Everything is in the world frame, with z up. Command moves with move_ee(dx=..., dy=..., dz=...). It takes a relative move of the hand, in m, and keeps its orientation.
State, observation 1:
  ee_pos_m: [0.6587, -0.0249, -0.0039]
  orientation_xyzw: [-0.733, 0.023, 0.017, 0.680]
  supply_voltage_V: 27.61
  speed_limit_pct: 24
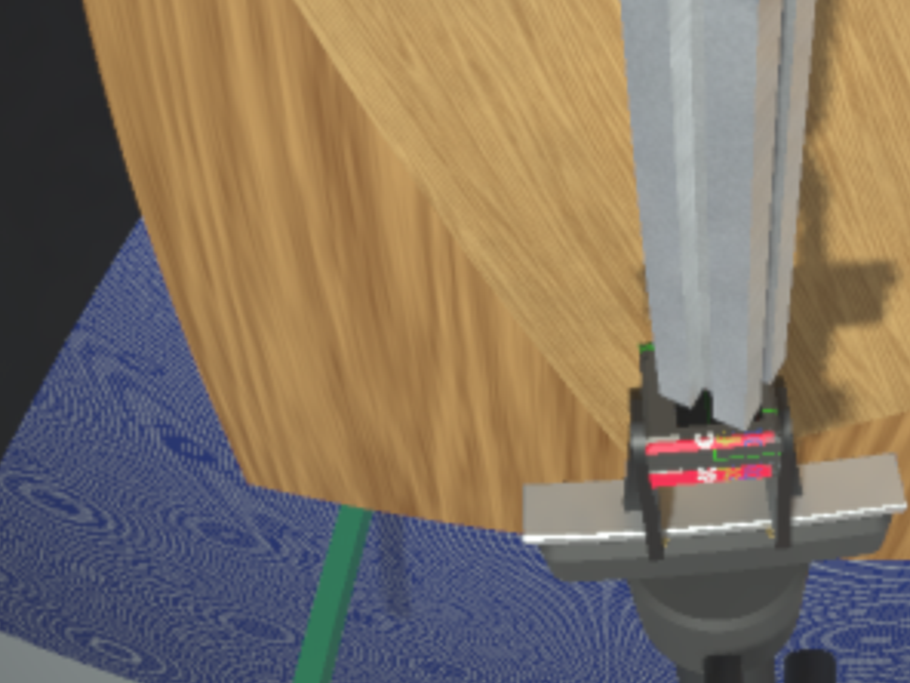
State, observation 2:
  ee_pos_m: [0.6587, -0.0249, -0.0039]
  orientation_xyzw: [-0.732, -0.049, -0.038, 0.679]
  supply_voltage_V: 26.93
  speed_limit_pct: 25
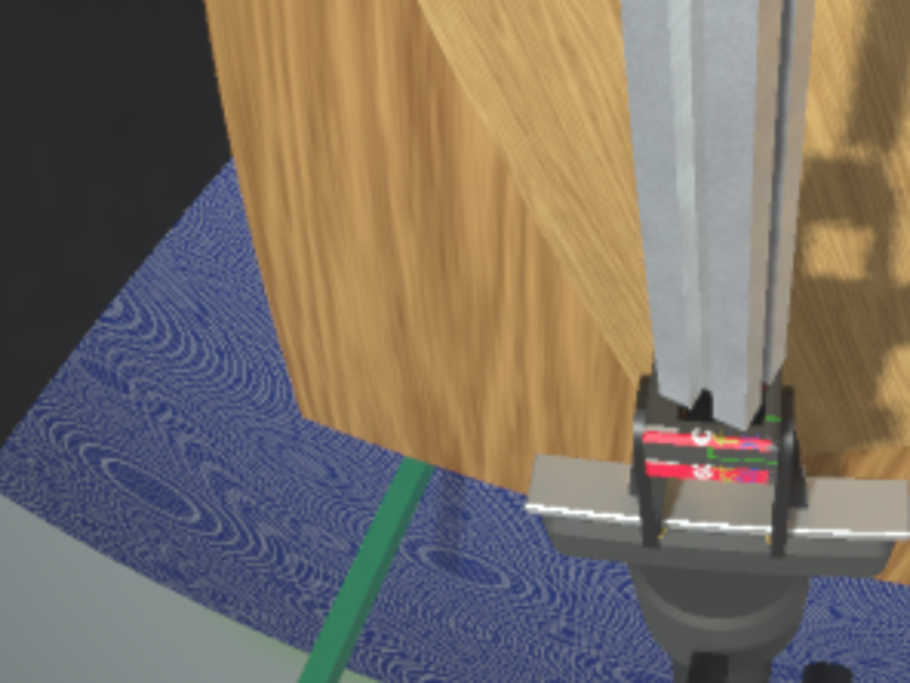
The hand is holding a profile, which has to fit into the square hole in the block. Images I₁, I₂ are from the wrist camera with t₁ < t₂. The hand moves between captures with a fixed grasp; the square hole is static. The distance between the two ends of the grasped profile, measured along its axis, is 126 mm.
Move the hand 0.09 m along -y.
move_ee(dx=0.0000, dy=-0.0900, dz=0.0000)
